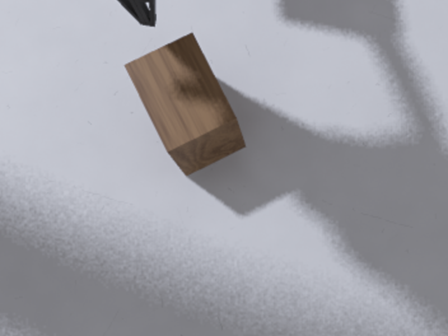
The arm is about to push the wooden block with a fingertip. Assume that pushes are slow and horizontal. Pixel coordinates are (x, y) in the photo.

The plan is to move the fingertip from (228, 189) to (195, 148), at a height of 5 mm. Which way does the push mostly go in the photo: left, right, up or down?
up

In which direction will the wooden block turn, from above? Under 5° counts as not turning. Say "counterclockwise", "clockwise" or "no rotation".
clockwise
